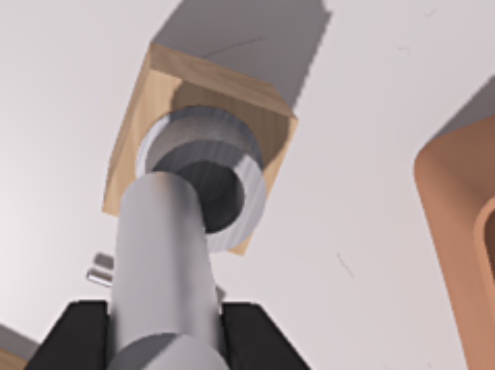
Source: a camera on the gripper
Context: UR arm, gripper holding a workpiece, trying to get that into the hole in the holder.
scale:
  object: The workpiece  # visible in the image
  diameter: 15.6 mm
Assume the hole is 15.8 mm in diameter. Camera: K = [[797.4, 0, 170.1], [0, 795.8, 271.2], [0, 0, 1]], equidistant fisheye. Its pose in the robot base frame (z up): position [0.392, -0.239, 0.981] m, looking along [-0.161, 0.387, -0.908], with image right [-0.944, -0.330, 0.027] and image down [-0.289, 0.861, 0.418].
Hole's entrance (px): (205, 198)
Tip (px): (159, 210)
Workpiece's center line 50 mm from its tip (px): (165, 340)
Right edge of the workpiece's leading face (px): (200, 205)
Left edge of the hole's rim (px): (166, 202)
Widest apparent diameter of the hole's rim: 79 px
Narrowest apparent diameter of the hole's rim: 74 px
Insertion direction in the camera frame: [-0.03, -0.42, 0.91]
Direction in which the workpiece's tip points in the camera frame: [-0.03, -0.42, 0.91]
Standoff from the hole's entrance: 7 mm
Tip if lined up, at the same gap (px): (208, 209)
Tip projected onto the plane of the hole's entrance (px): (159, 198)

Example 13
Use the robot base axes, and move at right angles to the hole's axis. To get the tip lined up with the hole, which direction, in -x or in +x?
-x

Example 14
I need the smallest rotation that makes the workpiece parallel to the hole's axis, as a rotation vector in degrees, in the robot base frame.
[0, 0, 0]

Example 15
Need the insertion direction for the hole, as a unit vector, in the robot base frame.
[0.00, 0.00, -1.00]
